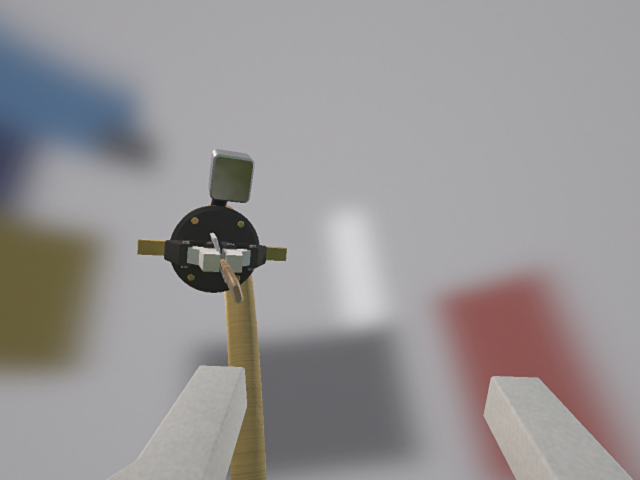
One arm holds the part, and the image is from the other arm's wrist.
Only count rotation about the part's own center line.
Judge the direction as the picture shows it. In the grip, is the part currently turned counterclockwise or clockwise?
counterclockwise
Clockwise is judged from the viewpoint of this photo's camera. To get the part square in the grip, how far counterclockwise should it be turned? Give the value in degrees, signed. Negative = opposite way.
-19.2
